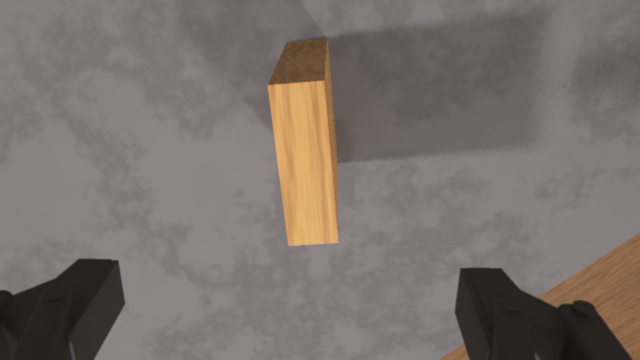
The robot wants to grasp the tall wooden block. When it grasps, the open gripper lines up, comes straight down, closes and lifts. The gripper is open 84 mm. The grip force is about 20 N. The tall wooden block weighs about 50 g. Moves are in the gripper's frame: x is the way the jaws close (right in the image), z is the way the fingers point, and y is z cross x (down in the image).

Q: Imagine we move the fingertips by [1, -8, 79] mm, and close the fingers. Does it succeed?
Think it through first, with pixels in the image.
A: Open fingertips: [194, 142] and [419, 147]
Their height above the table: 56 mm
Way in: clear.
The fingers overlap it by 20 mm from their tips.
Width at the pads: 19 mm
Once gripped, the pads press on it head-on.
Weight: about 50 g
Center of mass: [309, 132], 1 mm horizontally from the middle of where it's gripped
The pads can hold that.
Answer: Yes.

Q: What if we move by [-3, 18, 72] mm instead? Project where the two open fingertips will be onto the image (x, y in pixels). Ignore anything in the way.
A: [186, 213] and [407, 217]

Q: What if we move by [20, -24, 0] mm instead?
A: [194, 197] and [555, 204]

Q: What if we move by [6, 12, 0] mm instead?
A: [152, 321] and [476, 329]

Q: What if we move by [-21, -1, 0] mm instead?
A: [39, 276] and [372, 284]

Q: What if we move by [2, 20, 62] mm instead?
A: [193, 230] and [423, 235]
